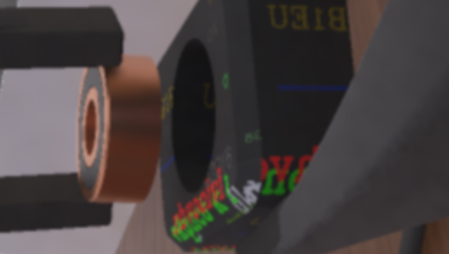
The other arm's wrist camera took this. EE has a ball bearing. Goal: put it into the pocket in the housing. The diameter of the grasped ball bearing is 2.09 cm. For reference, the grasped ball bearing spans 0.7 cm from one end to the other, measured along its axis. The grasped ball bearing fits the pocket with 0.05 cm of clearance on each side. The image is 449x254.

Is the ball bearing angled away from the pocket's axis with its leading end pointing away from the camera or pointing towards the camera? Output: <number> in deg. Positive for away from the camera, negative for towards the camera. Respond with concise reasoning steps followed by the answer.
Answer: If it were straight, the ball bearing would be seen about 76° from end-on
It's seen about 75° from end-on
Its rear end leans 76 - 75 = 1° towards the camera, so its leading end points away from the camera
=> +1

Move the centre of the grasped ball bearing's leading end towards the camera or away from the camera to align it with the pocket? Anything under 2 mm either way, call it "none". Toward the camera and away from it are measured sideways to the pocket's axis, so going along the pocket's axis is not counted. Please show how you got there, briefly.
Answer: Leading end at (141, 130), pocket at (191, 117)
Gap along the axis ≈ 7.3 mm
Pushed straight in, it lands at (189, 130)
Its miss has a component of 2.1 px away from the camera
Scale that way ≈ 2.03 px/mm
Offset = 2.1 / 2.03 = 1.0 mm
=> none

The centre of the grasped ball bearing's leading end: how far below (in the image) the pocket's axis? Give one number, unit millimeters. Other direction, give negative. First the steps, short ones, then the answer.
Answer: Leading end at (141, 130), pocket at (191, 117)
Gap along the axis ≈ 7.3 mm
Pushed straight in, it lands at (189, 130)
Its miss has a component of 13.4 px down in the image
Scale that way ≈ 7.06 px/mm
Offset = 13.4 / 7.06 = 1.9 mm
=> +1.9

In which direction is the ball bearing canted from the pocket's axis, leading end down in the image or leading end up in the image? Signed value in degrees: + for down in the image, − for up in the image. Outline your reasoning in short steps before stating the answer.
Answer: Leading end at (141, 130)
10 mm back along its center line: (72, 126)
If it were straight, that would be at (72, 130)
The difference has a component of 4.1 px up in the image
At about 7.26 px/mm, that's 4.1 / 7.26 = 0.6 mm
Its rear end leans asin(0.6 / 10) = 3° that way, so its leading end points down in the image
=> +3

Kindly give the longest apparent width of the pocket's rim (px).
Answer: 155 px

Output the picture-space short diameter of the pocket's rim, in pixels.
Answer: 45 px

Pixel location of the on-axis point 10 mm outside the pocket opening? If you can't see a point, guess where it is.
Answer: (124, 117)

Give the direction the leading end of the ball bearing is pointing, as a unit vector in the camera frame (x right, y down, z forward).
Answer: [0.96, 0.00, 0.28]
